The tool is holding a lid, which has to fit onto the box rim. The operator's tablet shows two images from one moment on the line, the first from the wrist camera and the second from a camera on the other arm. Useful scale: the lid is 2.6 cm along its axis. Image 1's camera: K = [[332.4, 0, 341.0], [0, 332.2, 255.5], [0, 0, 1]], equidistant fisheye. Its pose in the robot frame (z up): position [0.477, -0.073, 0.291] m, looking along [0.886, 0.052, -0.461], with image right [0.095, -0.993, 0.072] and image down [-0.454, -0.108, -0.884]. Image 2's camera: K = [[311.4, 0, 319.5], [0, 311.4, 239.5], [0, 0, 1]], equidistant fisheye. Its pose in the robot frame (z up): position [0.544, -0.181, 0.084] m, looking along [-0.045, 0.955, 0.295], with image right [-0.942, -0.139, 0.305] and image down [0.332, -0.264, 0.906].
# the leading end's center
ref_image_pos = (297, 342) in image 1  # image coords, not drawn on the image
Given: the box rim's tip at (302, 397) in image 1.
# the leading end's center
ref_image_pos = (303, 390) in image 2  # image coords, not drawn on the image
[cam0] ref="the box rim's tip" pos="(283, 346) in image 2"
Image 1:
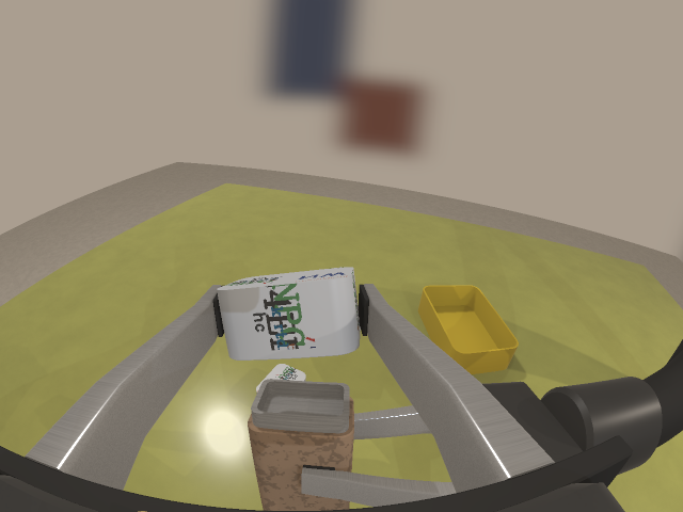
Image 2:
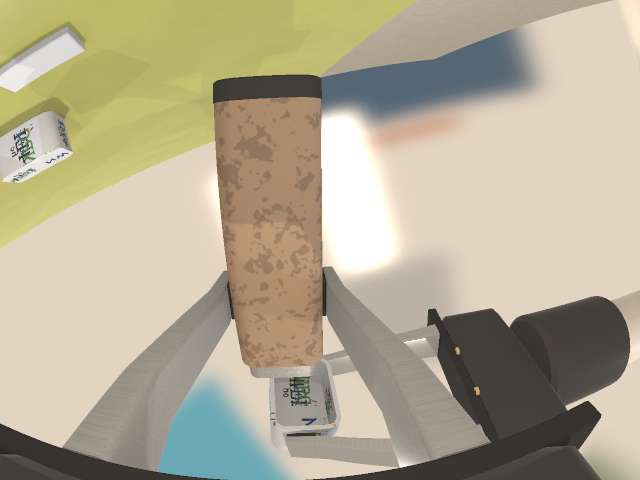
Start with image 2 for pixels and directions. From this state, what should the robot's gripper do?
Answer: Swing the lid's rear end 6° right and 8° to the near side, pivoting on its leading end. Twist it 3° counterclockwise, as seen from its rear end. Shift the lid 8.1 mm left. Then push it straight on.
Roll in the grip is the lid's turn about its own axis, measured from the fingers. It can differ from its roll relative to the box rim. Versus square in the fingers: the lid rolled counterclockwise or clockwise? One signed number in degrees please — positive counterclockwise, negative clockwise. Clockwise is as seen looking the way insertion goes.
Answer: -10
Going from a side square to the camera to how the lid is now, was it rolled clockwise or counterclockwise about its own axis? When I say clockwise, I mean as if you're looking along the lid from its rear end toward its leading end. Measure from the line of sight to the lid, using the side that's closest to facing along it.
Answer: Clockwise
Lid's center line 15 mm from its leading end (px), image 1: (292, 305)
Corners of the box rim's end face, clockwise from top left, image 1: (263, 378), (349, 383), (349, 419), (248, 412)
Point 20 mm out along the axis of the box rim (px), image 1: (301, 360)
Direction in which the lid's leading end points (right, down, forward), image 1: [0.12, 0.99, 0.07]
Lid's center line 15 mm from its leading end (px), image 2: (301, 404)
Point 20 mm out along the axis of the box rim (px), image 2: (286, 375)
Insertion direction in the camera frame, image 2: [-0.01, -0.94, -0.34]
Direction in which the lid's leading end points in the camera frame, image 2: [0.11, -0.88, -0.46]
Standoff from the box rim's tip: 32.4 mm
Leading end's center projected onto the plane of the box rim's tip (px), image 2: (300, 346)
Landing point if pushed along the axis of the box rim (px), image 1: (299, 408)
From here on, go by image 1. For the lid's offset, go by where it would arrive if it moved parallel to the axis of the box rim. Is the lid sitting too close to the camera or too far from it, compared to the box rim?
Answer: Too close
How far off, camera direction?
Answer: 8.0 mm too close to the camera.
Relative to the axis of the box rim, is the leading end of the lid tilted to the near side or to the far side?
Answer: Near side
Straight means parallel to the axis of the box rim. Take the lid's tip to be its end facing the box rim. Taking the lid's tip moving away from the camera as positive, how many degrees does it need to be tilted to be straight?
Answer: 8°
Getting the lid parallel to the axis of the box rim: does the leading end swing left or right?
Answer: Left
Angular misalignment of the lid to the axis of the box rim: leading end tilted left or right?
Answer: Right
